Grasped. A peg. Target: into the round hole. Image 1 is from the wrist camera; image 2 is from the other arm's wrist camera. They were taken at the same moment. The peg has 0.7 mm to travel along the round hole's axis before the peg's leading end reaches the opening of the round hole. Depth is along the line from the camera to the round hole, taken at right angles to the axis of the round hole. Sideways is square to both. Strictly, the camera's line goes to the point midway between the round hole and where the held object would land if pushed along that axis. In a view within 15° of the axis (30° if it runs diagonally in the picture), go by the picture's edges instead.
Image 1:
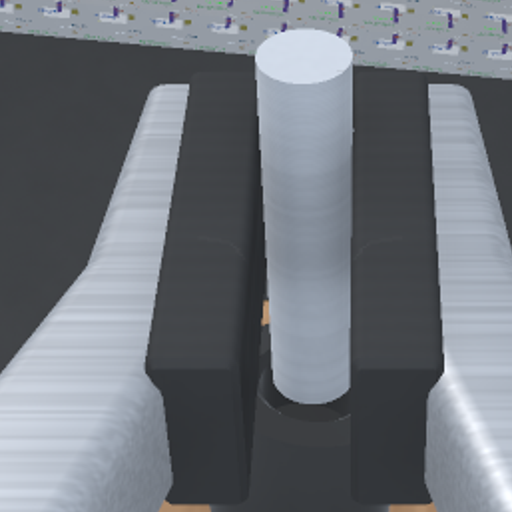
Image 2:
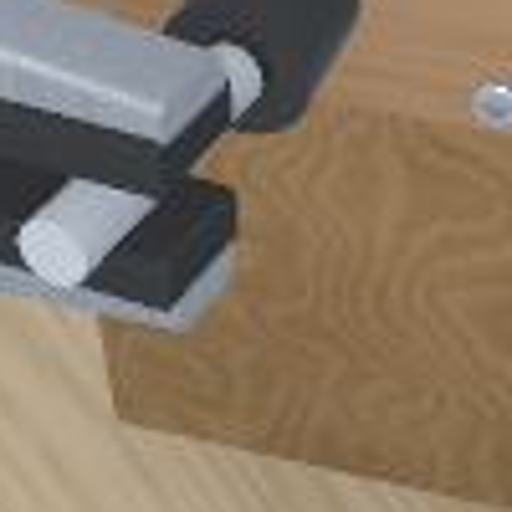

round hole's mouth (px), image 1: (313, 379)
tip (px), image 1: (313, 373)
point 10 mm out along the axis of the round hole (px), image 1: (324, 284)
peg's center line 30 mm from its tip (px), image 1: (304, 78)
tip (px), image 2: (231, 73)
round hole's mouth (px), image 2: (234, 70)
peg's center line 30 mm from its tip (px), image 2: (64, 241)
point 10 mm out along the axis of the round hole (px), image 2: (193, 133)
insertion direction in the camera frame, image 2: [0.30, -0.59, 0.75]
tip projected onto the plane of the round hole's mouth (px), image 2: (234, 69)
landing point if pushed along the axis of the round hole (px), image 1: (312, 379)
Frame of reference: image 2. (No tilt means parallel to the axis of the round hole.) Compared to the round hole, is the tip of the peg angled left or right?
Right.
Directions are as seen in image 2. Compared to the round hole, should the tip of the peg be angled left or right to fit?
Left.
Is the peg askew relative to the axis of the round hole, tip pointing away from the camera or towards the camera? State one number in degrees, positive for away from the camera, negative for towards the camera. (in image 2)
2
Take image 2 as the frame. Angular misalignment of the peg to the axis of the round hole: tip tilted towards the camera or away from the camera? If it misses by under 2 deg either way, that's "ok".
away
